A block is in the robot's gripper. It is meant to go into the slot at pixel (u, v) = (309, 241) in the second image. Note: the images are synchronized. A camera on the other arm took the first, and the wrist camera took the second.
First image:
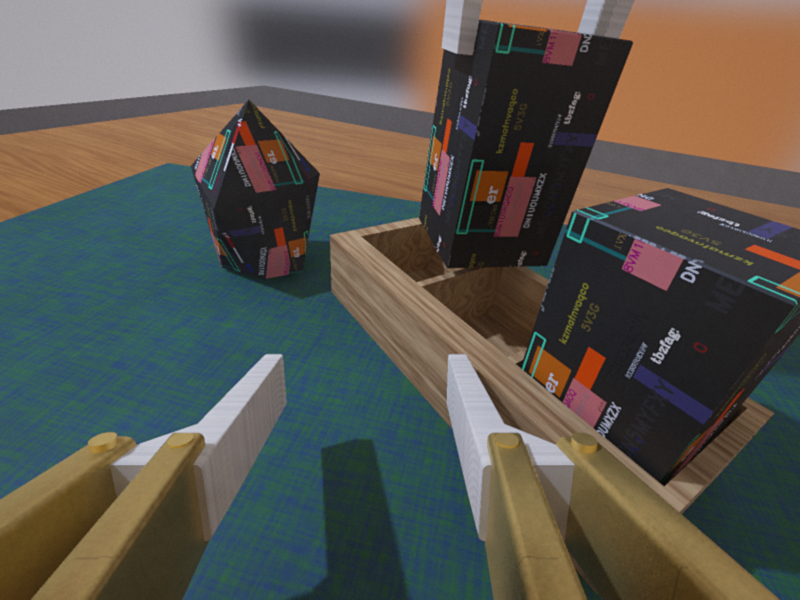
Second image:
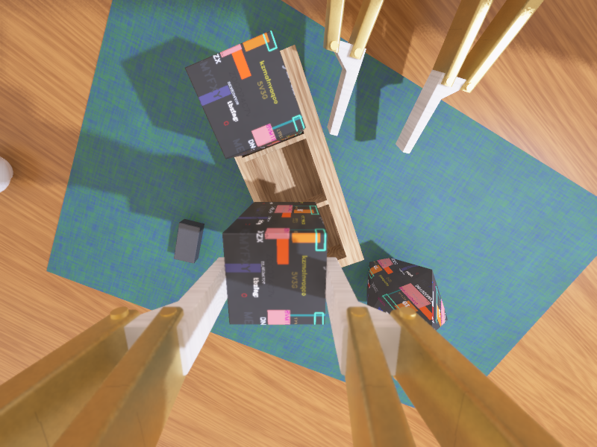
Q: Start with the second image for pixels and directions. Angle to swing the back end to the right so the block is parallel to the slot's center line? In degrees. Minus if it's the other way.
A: 1
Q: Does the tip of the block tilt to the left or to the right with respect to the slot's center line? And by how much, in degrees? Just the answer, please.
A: right, 1°
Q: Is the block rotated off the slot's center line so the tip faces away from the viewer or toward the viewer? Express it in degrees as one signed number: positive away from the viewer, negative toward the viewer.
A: 3
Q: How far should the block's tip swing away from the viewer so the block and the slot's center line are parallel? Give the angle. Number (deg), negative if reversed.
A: -3
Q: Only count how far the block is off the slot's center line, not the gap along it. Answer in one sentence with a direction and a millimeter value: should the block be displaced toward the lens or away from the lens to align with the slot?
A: It should be displaced 13.9 mm away from the lens.
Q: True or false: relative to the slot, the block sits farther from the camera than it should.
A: False
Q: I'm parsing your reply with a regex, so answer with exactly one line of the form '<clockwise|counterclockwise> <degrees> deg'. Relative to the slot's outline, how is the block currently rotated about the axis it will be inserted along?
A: clockwise 20 deg
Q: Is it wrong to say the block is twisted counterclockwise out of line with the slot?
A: Yes
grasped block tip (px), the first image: (478, 241)
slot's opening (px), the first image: (428, 246)
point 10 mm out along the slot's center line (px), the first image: (430, 228)
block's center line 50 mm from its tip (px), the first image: (506, 132)
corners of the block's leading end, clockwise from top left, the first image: (419, 219), (502, 219), (545, 266), (447, 268)
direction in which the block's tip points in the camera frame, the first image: [-0.11, 0.80, 0.59]
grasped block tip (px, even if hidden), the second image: (285, 231)
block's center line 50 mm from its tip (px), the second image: (281, 254)
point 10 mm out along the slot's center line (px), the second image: (310, 245)
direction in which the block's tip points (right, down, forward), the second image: [0.00, -0.25, 0.97]
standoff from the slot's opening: 0.84 cm
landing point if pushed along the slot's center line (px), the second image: (285, 227)
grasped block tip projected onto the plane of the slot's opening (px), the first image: (475, 256)
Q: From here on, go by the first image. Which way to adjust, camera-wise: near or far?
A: Far.
